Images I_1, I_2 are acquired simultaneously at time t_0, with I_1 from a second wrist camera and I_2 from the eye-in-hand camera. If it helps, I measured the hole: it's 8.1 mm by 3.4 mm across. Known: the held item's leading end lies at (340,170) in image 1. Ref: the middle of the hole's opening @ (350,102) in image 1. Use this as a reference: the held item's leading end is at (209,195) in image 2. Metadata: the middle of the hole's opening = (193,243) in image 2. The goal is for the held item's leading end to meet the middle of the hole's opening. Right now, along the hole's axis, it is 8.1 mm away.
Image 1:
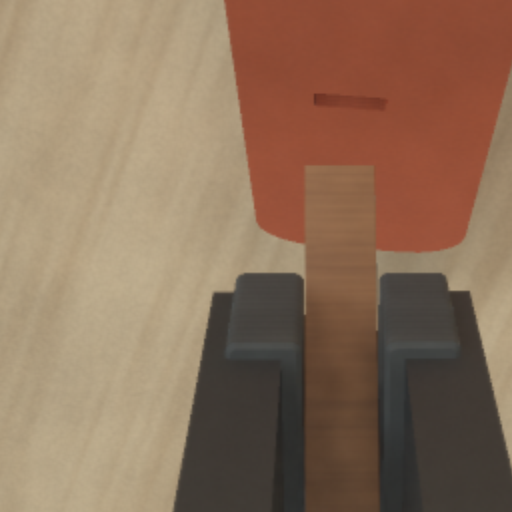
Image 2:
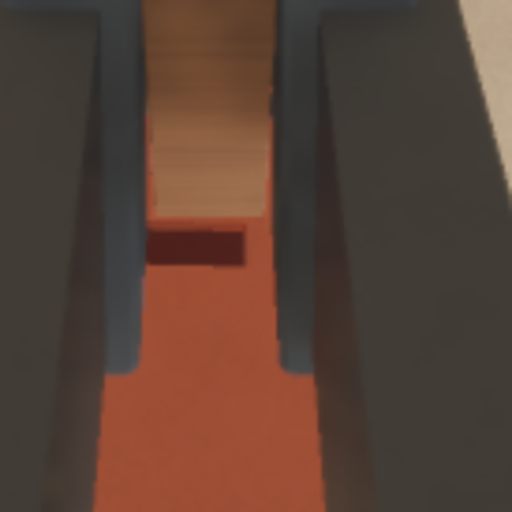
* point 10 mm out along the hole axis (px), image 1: (343,184)
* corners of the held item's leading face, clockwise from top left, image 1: (305,165), (375,165), (374,175), (305,175)
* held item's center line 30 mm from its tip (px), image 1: (341,434)
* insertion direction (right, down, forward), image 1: [0.08, -0.95, 0.29]
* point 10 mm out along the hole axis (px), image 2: (204,193)
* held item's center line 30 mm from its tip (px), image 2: (209,10)
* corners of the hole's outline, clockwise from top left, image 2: (138,219), (247,223), (248,267), (137,264)
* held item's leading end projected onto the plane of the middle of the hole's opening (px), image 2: (199,235)
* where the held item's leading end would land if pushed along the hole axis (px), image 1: (345,104)

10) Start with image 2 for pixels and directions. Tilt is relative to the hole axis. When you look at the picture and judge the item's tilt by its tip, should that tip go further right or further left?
The tip should go further left.

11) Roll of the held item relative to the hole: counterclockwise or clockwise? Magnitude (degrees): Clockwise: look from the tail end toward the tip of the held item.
0°

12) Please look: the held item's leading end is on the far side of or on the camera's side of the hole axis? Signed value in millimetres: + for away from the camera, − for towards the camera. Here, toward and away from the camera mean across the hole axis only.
1

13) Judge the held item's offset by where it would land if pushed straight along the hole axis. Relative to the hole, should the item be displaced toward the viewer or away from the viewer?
Toward the viewer
